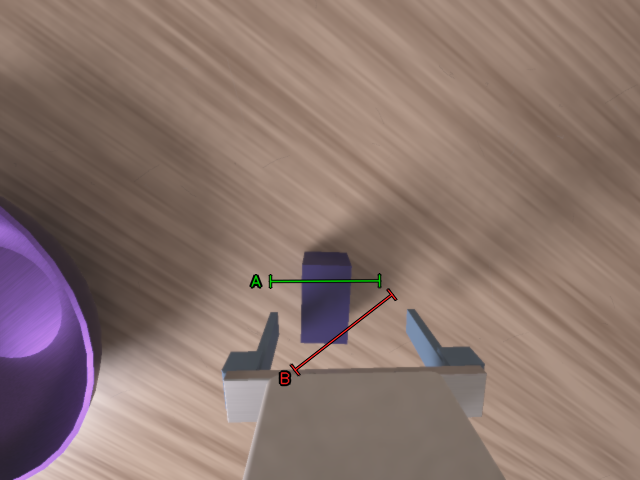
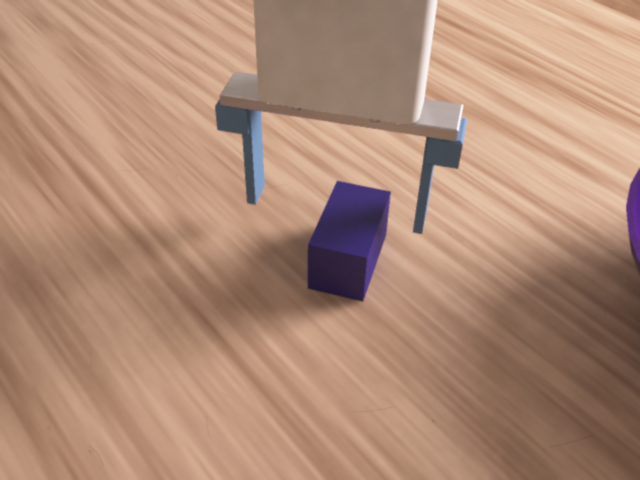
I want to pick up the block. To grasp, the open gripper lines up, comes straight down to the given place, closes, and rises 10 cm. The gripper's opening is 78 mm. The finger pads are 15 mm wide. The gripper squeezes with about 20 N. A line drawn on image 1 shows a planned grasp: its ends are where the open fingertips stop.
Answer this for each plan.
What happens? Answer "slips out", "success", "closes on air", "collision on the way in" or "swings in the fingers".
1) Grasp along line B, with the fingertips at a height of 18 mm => slips out
